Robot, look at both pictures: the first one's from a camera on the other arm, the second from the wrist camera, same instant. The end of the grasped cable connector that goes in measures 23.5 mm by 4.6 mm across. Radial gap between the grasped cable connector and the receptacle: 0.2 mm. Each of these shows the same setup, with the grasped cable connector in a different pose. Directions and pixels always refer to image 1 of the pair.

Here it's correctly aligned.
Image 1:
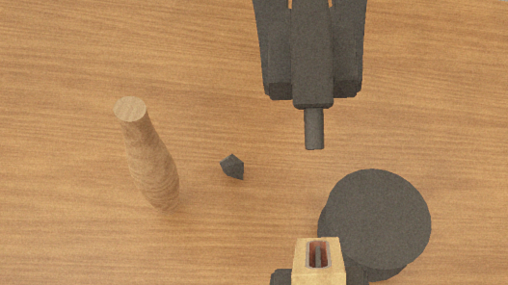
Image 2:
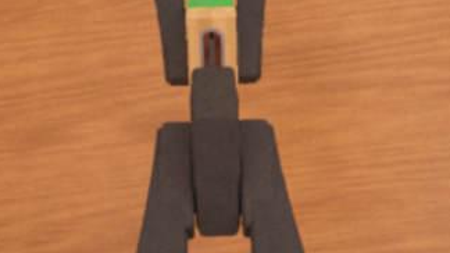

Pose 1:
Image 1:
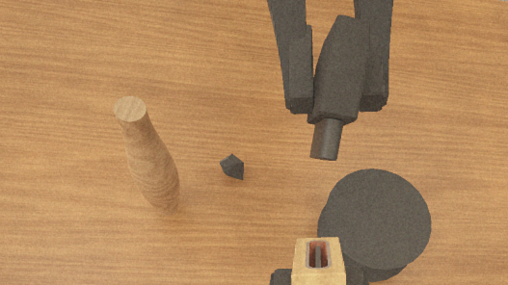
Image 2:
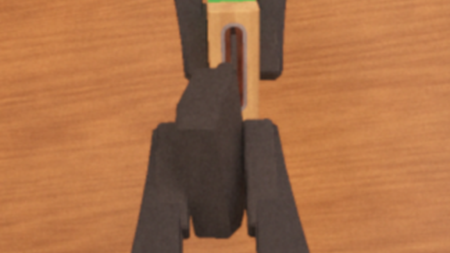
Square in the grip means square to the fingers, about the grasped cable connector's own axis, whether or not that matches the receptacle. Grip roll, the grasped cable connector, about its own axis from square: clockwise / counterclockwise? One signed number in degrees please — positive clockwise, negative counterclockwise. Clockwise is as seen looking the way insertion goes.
-7

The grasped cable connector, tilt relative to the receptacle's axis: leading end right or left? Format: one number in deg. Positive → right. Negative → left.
-12

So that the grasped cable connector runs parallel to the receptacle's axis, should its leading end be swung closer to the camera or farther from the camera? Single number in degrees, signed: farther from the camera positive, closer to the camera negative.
6

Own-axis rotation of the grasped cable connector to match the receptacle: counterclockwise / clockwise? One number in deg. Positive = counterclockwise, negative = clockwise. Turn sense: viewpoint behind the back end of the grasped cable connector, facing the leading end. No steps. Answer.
-6

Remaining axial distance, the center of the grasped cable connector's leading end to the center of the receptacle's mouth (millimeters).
25.9 mm

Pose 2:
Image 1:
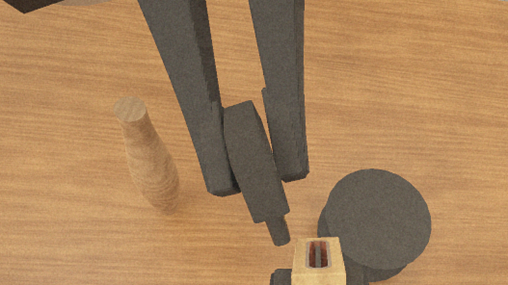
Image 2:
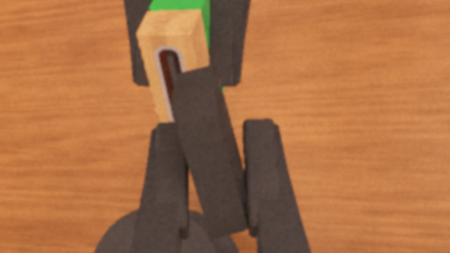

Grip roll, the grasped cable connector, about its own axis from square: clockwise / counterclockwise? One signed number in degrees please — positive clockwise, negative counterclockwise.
-13

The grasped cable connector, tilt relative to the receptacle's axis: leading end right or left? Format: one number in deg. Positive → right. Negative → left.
14

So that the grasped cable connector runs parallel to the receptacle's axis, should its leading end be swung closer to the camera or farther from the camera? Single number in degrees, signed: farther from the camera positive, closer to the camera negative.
-16

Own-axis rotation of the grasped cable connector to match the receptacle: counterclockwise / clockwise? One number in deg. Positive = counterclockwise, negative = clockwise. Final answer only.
-8

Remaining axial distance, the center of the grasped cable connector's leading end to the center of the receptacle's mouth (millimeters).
8.8 mm

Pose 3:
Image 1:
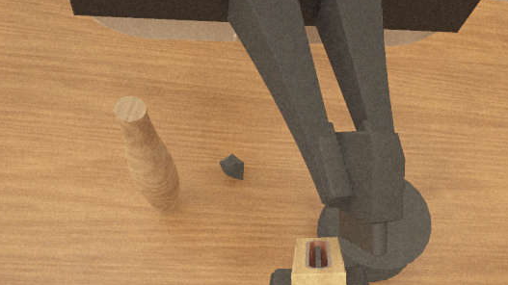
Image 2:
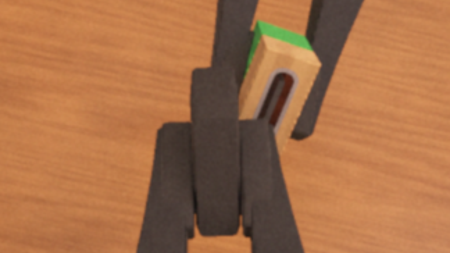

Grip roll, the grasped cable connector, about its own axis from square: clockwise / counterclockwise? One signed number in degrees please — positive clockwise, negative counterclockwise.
0

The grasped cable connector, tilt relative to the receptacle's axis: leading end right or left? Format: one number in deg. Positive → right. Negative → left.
0

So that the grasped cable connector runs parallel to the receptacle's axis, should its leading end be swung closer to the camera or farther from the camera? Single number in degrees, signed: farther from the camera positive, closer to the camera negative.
0

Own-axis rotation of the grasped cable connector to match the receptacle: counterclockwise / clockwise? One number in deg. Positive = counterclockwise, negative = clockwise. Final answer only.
-21

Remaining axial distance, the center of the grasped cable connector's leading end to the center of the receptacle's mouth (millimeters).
1.6 mm

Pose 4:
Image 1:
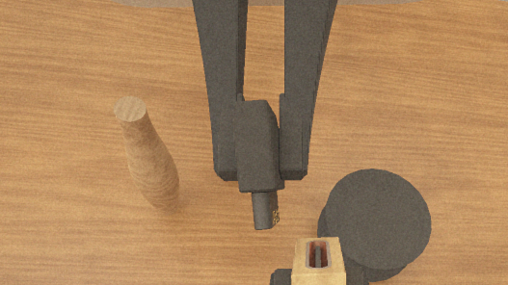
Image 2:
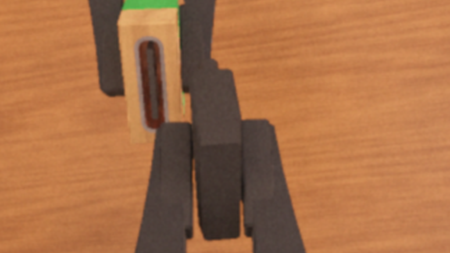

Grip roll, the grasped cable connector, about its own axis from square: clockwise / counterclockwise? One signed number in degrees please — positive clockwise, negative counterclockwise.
0

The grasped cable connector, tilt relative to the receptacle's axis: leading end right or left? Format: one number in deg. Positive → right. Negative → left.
2

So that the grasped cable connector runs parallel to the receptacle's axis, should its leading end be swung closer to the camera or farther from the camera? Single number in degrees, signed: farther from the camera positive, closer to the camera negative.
9

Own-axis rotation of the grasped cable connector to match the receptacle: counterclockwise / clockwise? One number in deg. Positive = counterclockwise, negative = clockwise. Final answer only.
0

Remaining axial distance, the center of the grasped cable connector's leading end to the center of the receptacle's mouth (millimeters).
8.5 mm
